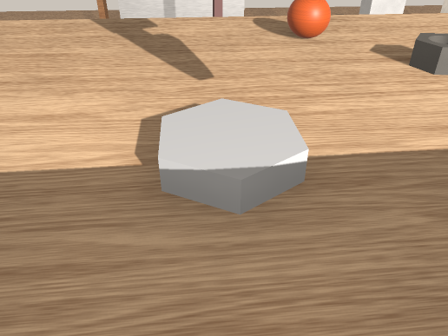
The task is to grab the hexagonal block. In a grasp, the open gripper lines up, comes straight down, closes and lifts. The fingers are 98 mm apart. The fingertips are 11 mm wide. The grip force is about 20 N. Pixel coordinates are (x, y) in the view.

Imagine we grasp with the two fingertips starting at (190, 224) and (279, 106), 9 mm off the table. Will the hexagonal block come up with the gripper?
Yes
